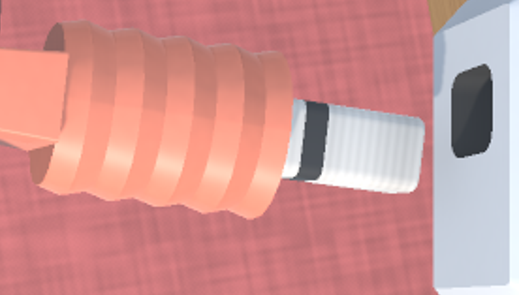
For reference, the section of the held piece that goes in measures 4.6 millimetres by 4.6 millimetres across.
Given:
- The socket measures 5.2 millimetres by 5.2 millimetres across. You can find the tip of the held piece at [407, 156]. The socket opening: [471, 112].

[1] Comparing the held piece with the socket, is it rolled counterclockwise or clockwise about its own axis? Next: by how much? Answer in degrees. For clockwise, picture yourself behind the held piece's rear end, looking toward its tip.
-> Clockwise, 4°

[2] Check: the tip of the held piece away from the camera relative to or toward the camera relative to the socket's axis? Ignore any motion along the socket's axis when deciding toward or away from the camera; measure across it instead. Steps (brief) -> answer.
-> Tip at [407, 156], socket at [471, 112]
Gap along the axis ≈ 2.5 mm
Pushed straight in, it lands at [444, 157]
Its miss has a component of 23.7 px away from the camera
Scale that way ≈ 7.48 px/mm
Offset = 23.7 / 7.48 = 3.2 mm
Final answer: Away

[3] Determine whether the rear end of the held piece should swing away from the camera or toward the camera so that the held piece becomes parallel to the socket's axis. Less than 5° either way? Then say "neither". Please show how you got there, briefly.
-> If it were straight, the held piece would be seen about 65° from end-on
It's seen about 66° from end-on
Its rear end leans 66 - 65 = 1° away from the camera, so its tip points toward the camera
Final answer: neither

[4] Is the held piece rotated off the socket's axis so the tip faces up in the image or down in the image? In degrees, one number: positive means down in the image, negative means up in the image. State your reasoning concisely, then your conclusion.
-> Tip at [407, 156]
20 mm back along its center line: [89, 110]
If it were straight, that would be at [88, 144]
The difference has a component of 33.7 px up in the image
At about 17.52 px/mm, that's 33.7 / 17.52 = 1.9 mm
Its rear end leans asin(1.9 / 20) = 5° that way, so its tip points down in the image
Final answer: 5
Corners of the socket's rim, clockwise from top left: [451, 75], [492, 60], [492, 150], [451, 160]
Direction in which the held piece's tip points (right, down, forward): [0.95, 0.10, 0.29]
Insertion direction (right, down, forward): [0.96, 0.00, 0.29]
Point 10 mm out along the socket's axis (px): [314, 104]
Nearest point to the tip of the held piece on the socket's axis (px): [432, 110]
